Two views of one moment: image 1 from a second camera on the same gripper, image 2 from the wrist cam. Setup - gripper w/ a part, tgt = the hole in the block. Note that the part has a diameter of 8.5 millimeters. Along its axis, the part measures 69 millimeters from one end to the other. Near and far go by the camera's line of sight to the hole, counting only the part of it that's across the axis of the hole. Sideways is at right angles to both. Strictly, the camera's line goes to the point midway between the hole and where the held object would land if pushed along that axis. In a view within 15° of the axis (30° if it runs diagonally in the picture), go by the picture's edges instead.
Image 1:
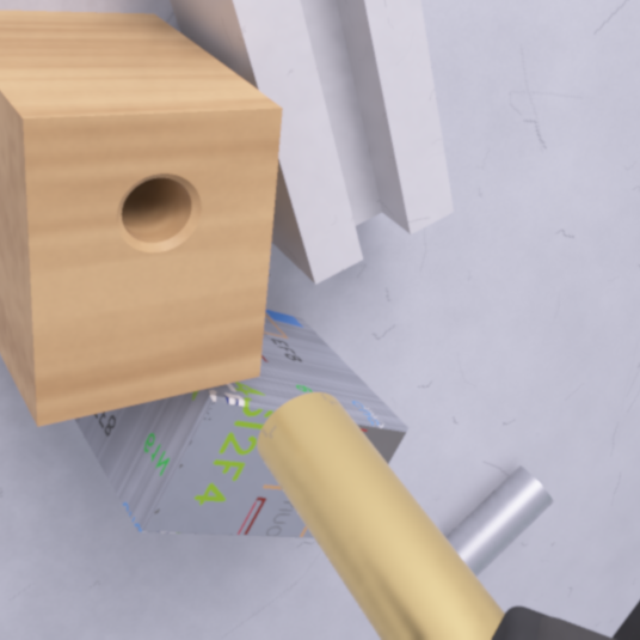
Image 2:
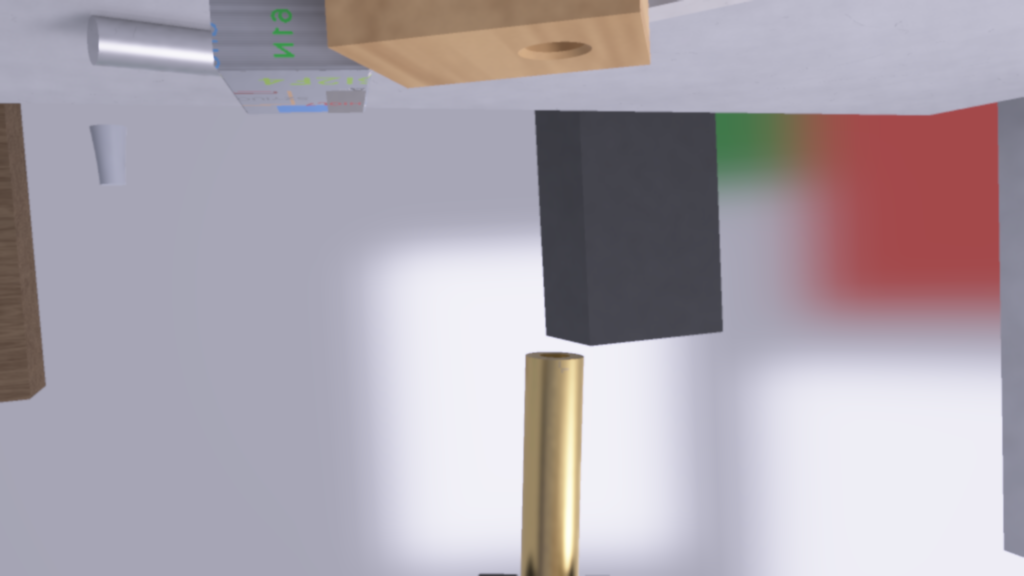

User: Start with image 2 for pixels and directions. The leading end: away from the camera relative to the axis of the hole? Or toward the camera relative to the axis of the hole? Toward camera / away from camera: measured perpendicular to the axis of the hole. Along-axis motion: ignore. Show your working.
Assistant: Image 2: leading end at (554, 355), hole at (555, 51)
Image 1: leading end at (300, 430), hole at (160, 213)
Let g be the gap along the axis, d the offset away from image 2's camera, and s the offset to the right in image 2
s ≈ -2.2 mm
In image 2 it looks 41.8 mm out along the axis: 0.97 g + 0.23 d = 41.8
In image 1 it looks -3.7 mm across the axis (right is positive): 0.68 d + 0.73 s = -3.7
Solving: g = 43.8 mm, d = -3.1 mm
Final answer: toward
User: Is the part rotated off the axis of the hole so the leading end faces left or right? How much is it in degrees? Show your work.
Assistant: Leading end at (554, 355)
30 mm back along its center line: (549, 559)
If it were straight, that would be at (564, 559)
The difference has a component of 14.8 px left
At about 6.85 px/mm, that's 14.8 / 6.85 = 2.2 mm
Its rear end leans asin(2.2 / 30) = 4° that way, so its leading end points right
Final answer: right, 4°
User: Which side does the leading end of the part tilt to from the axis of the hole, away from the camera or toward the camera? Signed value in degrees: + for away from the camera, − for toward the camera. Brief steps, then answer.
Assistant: Leading end at (554, 355)
30 mm back along its center line: (549, 559)
If it were straight, that would be at (564, 559)
The difference has a component of 0.6 px toward the camera
At about 2.82 px/mm, that's 0.6 / 2.82 = 0.2 mm
Its rear end leans asin(0.2 / 30) = 0° that way
Final answer: 0
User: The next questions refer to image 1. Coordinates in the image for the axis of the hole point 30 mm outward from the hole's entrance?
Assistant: (269, 334)
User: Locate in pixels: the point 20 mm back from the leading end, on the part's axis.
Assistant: (415, 589)
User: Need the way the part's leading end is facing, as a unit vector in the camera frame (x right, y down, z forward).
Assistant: [-0.57, -0.53, 0.63]
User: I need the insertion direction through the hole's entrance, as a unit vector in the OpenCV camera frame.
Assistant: [-0.59, -0.47, 0.65]
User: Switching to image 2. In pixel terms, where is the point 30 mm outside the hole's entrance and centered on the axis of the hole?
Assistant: (564, 259)
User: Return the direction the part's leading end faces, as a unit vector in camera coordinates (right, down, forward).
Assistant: [0.02, -1.00, -0.06]
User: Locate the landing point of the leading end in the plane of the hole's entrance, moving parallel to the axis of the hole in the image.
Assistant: (539, 46)
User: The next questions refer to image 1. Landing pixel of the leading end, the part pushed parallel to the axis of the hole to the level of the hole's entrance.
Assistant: (132, 228)
